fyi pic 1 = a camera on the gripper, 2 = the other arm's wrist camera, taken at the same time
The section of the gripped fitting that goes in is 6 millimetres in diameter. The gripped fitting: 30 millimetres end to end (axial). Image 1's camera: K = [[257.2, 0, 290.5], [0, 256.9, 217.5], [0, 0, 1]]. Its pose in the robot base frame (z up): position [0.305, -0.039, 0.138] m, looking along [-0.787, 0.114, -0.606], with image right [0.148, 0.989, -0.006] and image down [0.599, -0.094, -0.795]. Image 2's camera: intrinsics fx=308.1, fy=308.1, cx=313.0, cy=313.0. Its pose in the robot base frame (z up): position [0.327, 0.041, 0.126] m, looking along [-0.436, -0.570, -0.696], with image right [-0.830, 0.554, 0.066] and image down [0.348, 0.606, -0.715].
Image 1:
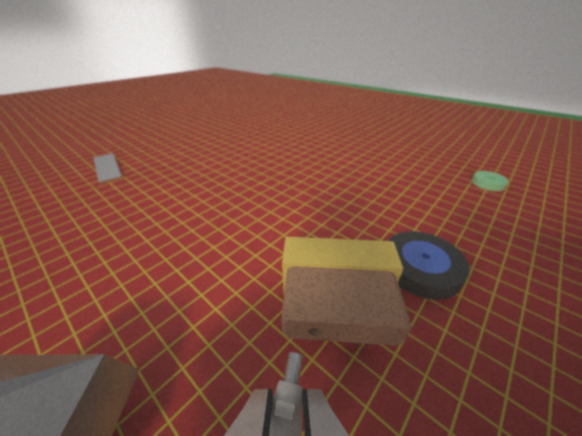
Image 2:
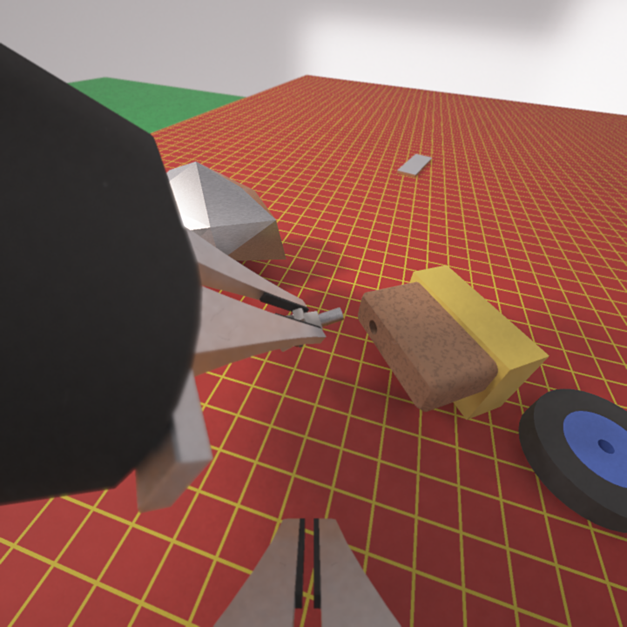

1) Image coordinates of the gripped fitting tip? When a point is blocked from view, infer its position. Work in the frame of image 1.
[296, 354]

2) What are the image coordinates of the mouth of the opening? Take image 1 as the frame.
[315, 332]

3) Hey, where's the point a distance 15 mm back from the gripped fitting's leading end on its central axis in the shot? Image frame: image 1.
[288, 398]

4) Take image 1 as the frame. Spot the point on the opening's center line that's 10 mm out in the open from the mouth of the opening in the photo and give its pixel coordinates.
[315, 354]

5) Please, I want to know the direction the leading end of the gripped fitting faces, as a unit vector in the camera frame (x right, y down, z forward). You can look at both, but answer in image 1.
[0.22, -0.81, 0.55]

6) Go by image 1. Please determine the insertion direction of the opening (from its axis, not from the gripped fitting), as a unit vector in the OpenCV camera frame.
[0.07, -0.60, 0.79]

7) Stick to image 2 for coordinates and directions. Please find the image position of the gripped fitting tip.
[341, 313]

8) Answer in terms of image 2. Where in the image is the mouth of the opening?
[373, 327]

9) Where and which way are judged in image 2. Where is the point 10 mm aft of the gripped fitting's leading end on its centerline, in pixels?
[320, 320]

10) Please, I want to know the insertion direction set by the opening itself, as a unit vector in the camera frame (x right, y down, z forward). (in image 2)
[0.93, -0.21, 0.30]

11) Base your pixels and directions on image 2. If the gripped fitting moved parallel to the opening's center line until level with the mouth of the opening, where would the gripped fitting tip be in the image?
[366, 307]

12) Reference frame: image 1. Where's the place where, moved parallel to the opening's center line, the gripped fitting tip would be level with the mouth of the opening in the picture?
[297, 325]

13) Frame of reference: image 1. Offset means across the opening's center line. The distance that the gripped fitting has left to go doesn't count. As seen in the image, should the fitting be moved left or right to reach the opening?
Right

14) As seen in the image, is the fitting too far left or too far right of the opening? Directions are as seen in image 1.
Too far left

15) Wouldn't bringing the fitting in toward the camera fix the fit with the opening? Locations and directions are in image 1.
No

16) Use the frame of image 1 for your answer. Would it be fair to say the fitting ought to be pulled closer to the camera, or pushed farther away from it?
pushed

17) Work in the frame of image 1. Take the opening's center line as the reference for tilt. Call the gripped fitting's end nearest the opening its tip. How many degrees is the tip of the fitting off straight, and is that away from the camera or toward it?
18°, toward the camera

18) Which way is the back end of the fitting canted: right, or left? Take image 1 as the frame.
It's canted left.

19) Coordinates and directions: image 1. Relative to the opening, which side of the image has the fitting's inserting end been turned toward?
Right

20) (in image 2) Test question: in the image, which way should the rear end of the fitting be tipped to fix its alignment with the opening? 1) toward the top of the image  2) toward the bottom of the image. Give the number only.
1

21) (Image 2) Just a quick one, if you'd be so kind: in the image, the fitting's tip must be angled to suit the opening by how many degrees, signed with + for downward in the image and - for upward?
+5°
